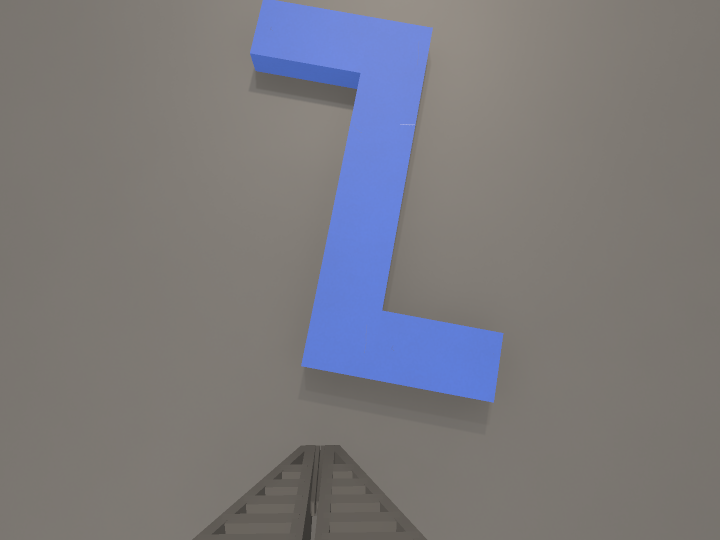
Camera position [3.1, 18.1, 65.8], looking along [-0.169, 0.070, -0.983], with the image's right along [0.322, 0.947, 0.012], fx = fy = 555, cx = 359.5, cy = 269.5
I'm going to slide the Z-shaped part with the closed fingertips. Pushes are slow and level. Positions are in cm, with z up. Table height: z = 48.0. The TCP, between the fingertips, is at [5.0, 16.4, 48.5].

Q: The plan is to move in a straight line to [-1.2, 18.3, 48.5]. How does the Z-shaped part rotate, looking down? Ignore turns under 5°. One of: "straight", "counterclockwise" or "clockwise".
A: clockwise

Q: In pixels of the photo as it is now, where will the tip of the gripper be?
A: [315, 242]

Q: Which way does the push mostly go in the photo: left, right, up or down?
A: up

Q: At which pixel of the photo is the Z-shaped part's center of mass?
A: [370, 192]

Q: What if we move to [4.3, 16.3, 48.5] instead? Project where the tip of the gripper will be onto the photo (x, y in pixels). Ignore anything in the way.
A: [311, 430]
